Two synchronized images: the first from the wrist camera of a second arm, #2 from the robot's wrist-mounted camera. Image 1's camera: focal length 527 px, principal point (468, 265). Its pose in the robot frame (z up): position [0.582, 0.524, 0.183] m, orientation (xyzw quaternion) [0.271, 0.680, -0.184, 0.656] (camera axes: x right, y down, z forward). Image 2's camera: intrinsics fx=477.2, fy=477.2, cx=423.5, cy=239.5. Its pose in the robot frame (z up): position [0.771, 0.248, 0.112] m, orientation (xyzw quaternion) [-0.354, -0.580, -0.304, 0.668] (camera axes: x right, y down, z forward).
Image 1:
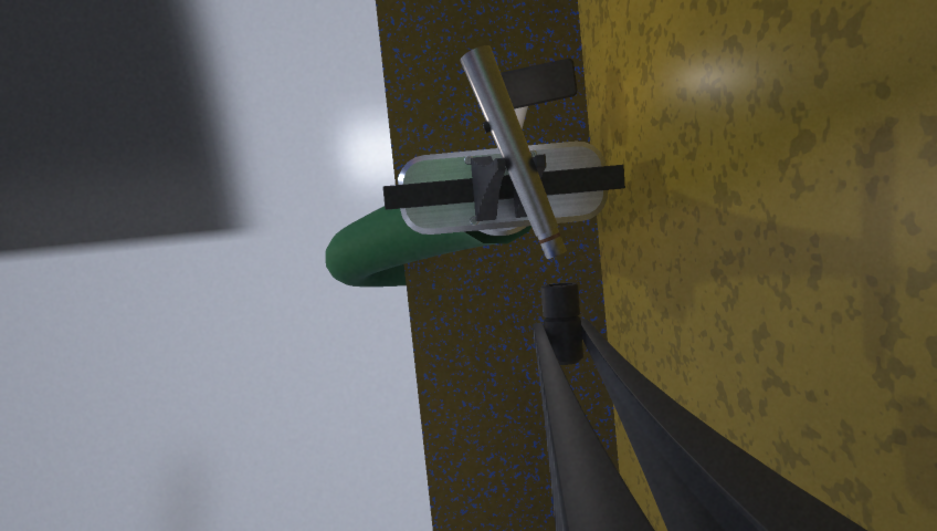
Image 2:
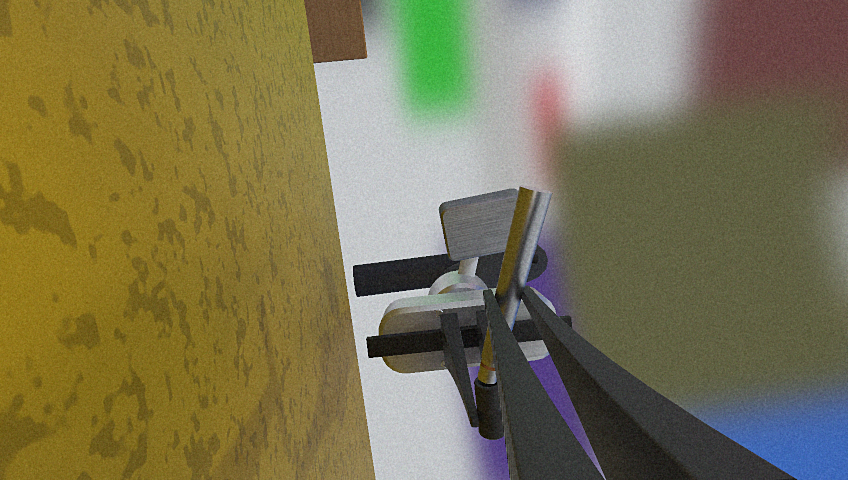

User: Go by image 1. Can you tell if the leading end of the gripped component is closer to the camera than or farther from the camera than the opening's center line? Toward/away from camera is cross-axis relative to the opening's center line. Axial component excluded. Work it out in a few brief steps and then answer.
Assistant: Image 1: tip at (556, 255), opening at (559, 284)
Image 2: tip at (486, 378), opening at (488, 380)
Let g be the gap along the axis, d the offset away from image 1's camera, and s the offset to the right in image 1
s ≈ 0.0 mm
In image 1 it looks 9.8 mm out along the axis: 1.0 g + 0.1 d = 9.8
In image 2 it looks 0.8 mm out along the axis: 0.84 g - 0.54 d + 0.03 s = 0.8
Solving: g = 8.6 mm, d = 11.9 mm
So: Farther

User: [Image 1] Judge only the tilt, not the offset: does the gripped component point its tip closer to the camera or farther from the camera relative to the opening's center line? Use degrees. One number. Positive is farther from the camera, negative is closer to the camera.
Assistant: 3

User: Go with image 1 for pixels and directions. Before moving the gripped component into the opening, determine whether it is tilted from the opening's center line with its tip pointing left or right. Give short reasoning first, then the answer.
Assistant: Tip at (556, 255)
50 mm back along its center line: (499, 113)
If it were straight, that would be at (544, 102)
The difference has a component of 45.7 px left
At about 3.09 px/mm, that's 45.7 / 3.09 = 14.8 mm
Its back end leans asin(14.8 / 50) = 17° that way, so its tip points right
So: Right
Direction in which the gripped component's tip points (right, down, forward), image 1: [0.38, 0.92, 0.05]
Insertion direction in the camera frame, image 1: [0.09, 1.00, 0.05]
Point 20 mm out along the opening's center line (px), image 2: (484, 334)
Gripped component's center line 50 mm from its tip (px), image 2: (520, 248)
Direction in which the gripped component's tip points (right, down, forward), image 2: [-0.19, 0.95, 0.26]
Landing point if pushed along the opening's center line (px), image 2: (488, 399)
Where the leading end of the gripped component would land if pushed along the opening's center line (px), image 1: (558, 281)

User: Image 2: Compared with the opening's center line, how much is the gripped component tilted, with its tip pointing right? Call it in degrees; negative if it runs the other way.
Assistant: -17
